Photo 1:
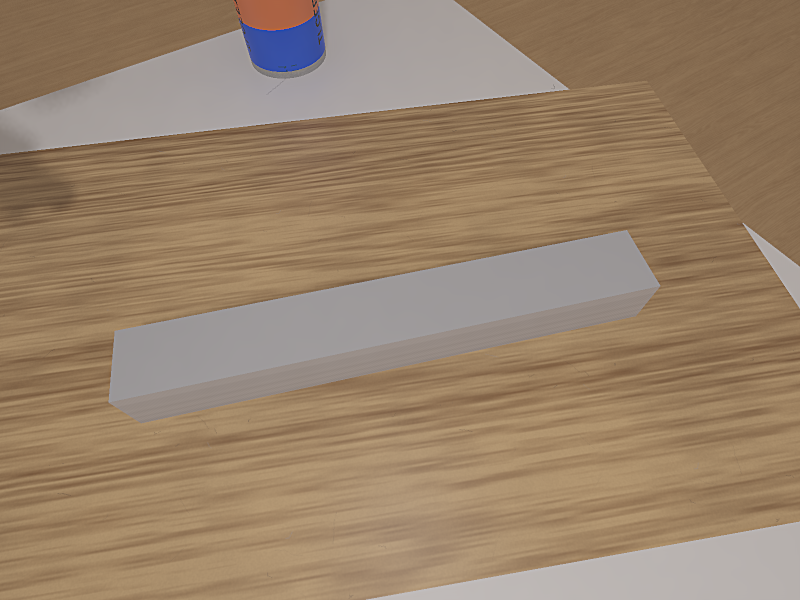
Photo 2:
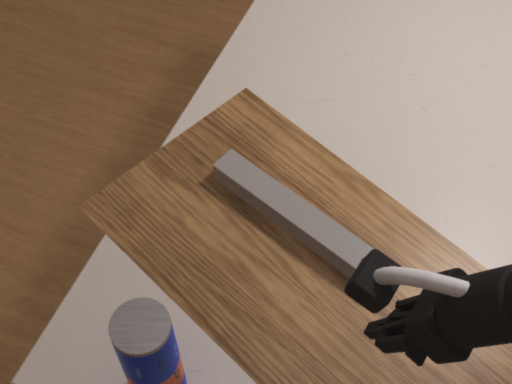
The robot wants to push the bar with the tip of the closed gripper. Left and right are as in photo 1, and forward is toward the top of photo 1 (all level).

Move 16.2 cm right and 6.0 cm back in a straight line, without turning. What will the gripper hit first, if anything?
Nothing
